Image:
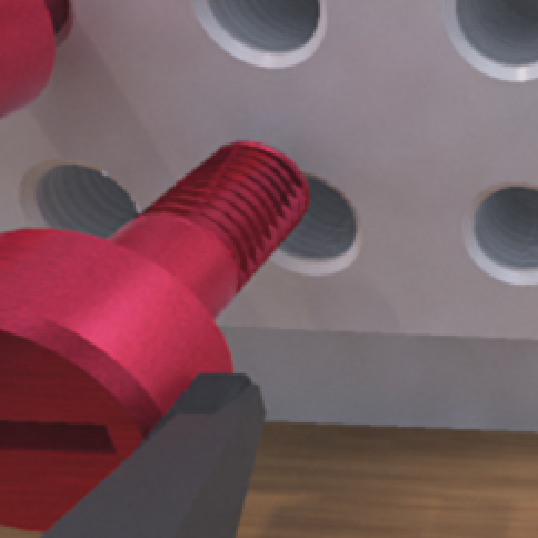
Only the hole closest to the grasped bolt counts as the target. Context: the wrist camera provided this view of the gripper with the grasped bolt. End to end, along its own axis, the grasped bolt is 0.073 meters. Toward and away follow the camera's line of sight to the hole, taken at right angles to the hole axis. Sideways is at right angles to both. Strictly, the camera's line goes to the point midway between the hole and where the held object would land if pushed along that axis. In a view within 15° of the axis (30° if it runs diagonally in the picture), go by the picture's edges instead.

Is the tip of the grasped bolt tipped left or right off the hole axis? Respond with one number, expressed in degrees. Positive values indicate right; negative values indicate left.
0

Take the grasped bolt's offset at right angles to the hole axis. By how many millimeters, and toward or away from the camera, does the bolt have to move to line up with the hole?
4.8 mm away from the camera.

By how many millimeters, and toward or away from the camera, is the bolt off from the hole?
4.8 mm toward the camera.
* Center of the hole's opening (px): (303, 224)
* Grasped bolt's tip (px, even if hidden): (260, 185)
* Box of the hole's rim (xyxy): [252, 179, 353, 267]
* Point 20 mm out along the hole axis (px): (262, 272)
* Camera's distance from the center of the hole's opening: 19.0 cm
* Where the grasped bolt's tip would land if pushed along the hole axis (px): (272, 175)
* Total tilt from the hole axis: 0°
